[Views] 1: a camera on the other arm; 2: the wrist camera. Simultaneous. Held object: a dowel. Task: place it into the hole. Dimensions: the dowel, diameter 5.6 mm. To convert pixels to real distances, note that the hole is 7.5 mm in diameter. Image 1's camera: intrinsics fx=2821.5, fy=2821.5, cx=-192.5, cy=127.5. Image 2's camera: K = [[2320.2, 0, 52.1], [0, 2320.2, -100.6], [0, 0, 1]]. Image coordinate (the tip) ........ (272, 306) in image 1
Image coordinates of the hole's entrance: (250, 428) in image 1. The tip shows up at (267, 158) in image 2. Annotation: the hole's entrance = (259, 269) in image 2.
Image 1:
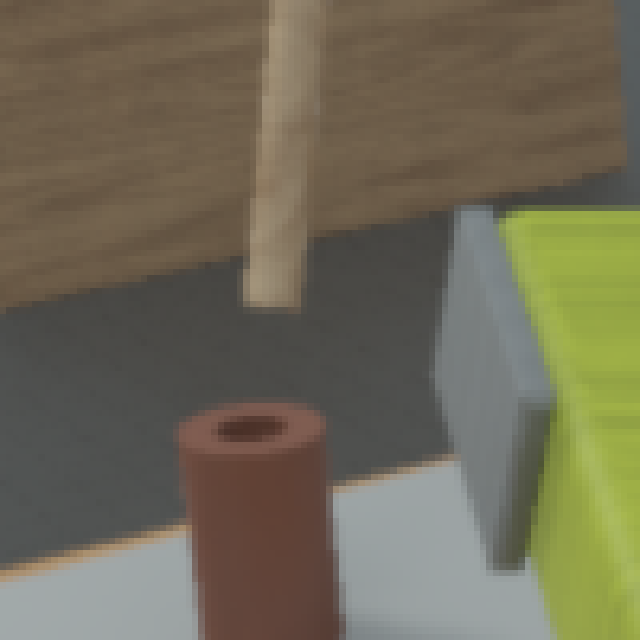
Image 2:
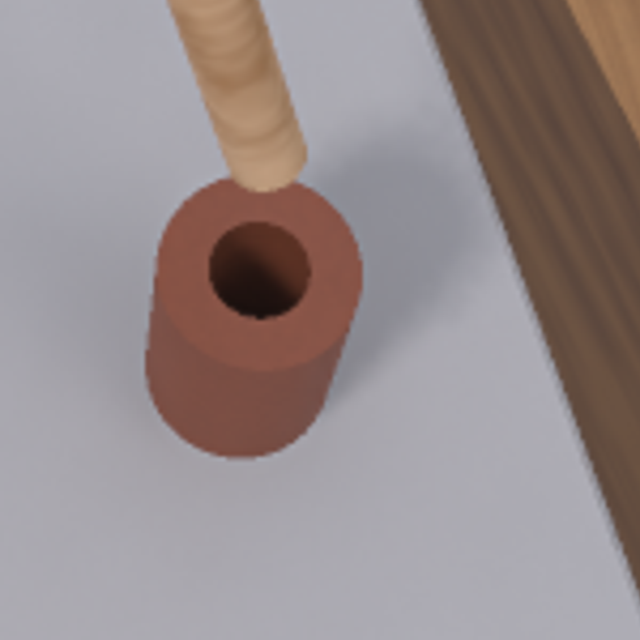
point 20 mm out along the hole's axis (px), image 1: (231, 242)
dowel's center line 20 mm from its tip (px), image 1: (290, 111)
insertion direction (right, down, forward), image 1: [0.13, 0.96, 0.23]
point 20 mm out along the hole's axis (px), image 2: (283, 164)
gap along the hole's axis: 12 mm
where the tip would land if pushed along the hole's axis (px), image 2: (253, 223)
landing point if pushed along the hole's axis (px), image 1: (284, 422)

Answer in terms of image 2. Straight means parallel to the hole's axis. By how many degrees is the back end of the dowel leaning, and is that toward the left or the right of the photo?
19°, toward the left.

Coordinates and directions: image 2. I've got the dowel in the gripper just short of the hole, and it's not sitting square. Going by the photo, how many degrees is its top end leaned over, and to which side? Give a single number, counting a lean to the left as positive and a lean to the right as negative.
19°

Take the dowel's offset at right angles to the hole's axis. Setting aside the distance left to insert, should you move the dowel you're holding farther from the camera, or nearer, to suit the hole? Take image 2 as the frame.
Nearer

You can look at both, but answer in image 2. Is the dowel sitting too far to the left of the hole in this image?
Yes

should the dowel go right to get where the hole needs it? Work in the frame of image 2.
yes

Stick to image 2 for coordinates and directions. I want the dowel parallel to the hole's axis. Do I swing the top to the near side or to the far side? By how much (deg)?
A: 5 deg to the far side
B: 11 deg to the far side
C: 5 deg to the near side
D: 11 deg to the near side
D

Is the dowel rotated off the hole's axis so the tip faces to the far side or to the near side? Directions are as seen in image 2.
near side

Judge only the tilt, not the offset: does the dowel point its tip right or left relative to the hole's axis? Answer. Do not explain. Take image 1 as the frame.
left

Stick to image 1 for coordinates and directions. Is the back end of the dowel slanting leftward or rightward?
It slants rightward.
